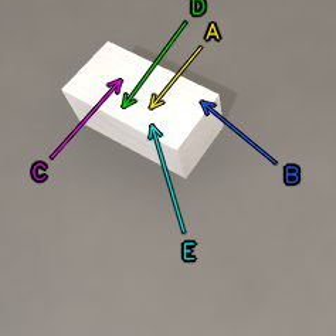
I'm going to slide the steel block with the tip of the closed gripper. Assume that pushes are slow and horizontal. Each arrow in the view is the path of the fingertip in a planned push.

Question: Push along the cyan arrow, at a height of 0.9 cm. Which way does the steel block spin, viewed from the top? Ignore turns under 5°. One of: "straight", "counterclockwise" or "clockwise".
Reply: counterclockwise
